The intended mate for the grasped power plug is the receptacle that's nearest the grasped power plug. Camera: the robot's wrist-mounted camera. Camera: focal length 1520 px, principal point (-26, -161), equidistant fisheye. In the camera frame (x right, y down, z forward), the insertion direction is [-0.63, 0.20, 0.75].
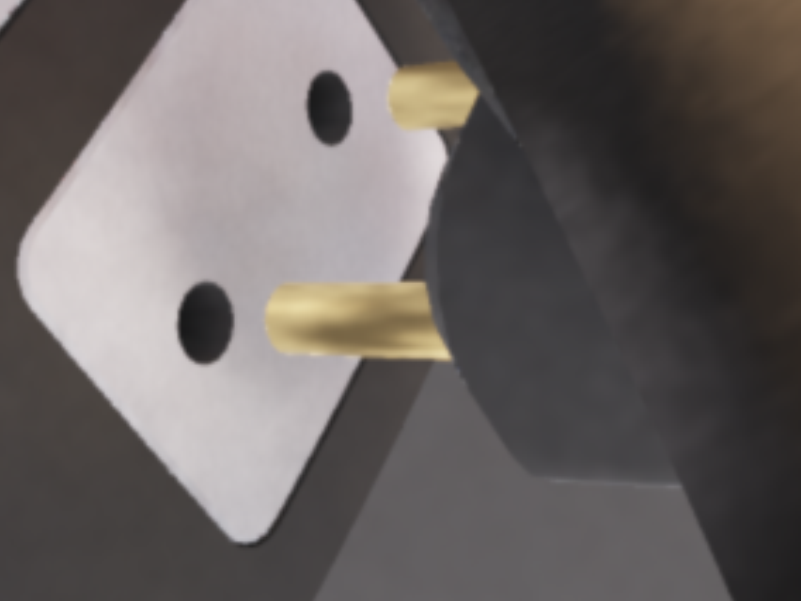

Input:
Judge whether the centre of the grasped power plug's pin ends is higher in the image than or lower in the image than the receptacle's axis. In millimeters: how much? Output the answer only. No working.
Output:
0 mm
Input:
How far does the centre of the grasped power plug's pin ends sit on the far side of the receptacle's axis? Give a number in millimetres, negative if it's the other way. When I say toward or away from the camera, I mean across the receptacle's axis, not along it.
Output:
2
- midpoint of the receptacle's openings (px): (271, 210)
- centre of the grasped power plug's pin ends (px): (345, 203)
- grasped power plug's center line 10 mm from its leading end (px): (478, 196)
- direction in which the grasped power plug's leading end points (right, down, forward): [-0.63, 0.19, 0.75]
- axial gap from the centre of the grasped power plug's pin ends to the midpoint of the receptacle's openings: 4 mm
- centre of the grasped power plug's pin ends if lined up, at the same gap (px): (324, 207)
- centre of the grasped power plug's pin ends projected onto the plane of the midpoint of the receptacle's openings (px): (293, 206)
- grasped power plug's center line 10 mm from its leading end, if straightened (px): (478, 194)
